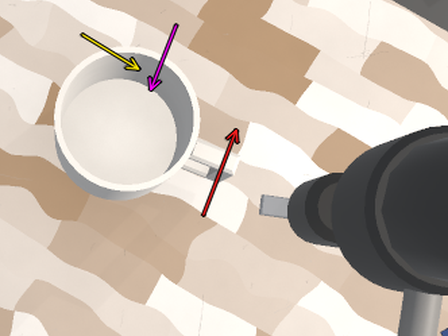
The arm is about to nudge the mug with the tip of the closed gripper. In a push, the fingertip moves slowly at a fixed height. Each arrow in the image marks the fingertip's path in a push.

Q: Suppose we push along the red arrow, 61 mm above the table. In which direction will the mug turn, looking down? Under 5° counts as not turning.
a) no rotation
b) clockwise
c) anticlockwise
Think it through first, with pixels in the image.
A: The push goes from [203, 215] to [236, 130].
In the image, it goes mostly up.
The center of mass is at [131, 133]. Projected to the push's height, it's at [132, 129].
The push's line passes right of the center of mass.
Pushing up, right of the center of mass, turns it counterclockwise.
Answer: c
